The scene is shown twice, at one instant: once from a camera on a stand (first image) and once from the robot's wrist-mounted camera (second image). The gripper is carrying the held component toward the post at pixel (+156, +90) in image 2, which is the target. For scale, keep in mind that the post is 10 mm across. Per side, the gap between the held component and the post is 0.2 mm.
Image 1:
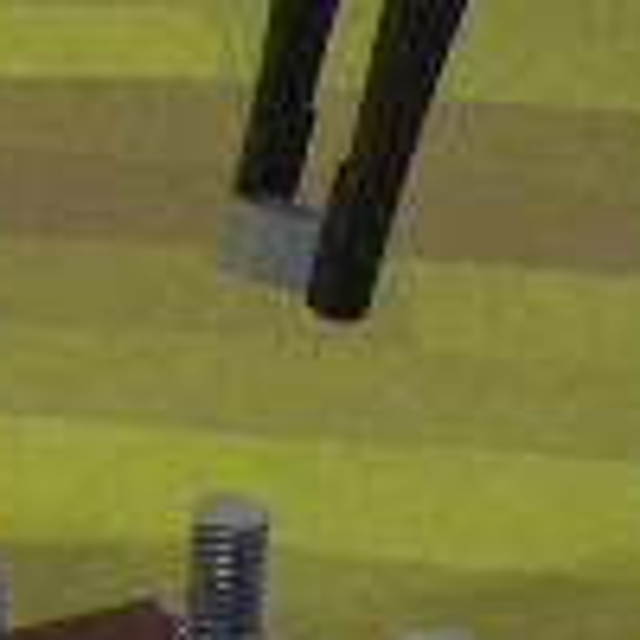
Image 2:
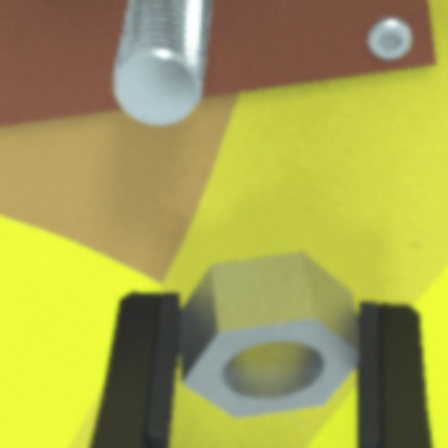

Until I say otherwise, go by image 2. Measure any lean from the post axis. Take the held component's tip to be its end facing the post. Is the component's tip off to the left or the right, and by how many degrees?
The left, 10°
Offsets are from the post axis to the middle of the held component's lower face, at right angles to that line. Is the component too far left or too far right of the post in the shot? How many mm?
Right, 13.5 mm
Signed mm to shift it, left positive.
13.5 mm
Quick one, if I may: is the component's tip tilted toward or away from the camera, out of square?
Toward
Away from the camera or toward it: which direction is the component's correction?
Toward the camera.
